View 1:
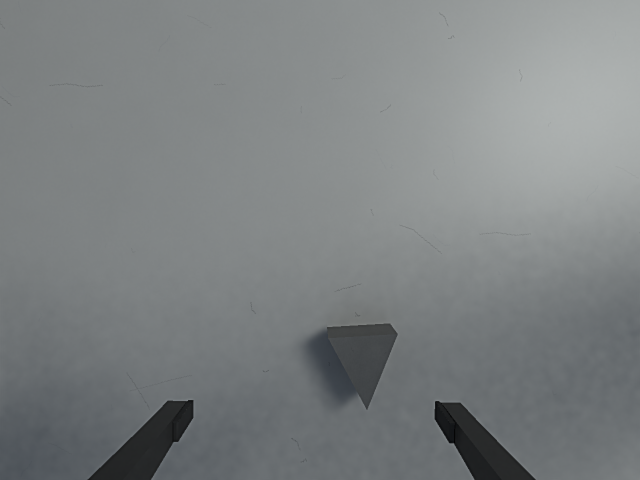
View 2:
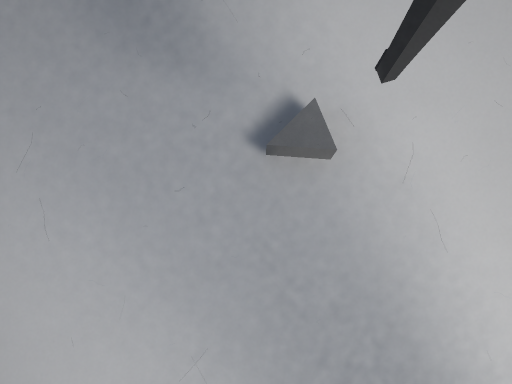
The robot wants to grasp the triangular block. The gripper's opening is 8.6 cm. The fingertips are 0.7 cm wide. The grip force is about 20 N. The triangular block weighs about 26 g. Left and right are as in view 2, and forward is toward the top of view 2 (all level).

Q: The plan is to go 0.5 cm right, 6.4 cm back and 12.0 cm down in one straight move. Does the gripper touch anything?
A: Yes.
